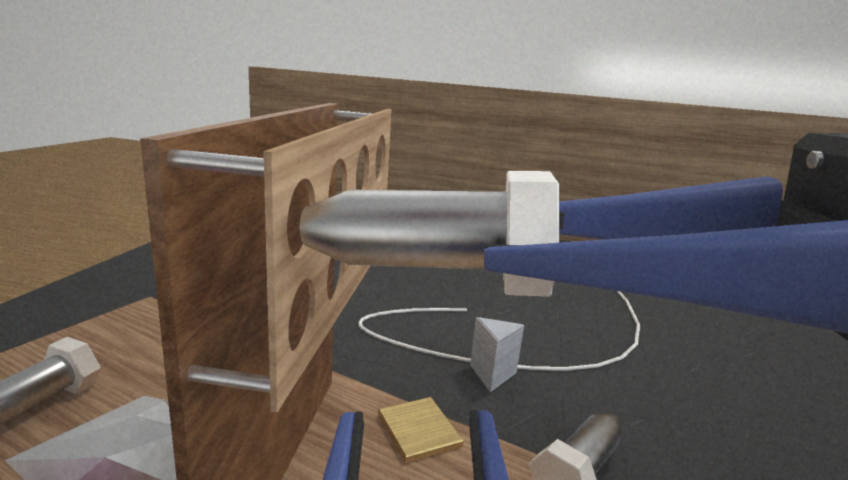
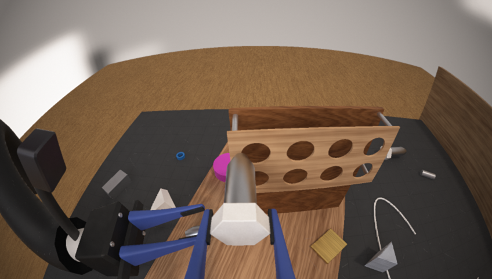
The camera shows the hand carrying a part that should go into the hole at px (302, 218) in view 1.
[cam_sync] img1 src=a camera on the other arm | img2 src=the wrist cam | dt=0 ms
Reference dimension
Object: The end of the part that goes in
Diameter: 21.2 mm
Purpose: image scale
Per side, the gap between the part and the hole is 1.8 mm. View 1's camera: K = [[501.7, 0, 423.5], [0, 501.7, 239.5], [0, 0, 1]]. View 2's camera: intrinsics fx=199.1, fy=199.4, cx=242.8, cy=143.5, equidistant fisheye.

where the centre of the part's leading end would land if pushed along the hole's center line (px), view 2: (240, 153)
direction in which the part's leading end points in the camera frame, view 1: [-0.99, -0.03, 0.13]
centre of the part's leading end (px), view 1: (307, 226)
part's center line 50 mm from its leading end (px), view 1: (483, 230)
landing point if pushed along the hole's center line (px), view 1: (286, 223)
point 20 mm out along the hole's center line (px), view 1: (365, 225)

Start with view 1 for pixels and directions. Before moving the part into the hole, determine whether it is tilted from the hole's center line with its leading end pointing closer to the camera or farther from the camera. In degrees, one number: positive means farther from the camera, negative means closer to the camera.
2

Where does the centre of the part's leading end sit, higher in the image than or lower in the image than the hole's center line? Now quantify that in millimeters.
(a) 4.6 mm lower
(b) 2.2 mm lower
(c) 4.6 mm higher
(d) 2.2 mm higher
b

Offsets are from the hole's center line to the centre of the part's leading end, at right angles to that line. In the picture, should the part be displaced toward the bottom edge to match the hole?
No
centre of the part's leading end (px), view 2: (240, 158)
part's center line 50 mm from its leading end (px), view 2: (240, 209)
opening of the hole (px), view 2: (255, 154)

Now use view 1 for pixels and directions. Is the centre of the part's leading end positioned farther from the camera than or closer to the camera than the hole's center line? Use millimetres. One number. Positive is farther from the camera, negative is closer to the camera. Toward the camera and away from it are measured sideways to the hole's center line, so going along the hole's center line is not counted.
-12.5

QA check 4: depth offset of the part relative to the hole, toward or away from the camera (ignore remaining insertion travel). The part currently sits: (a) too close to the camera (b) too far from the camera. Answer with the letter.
a
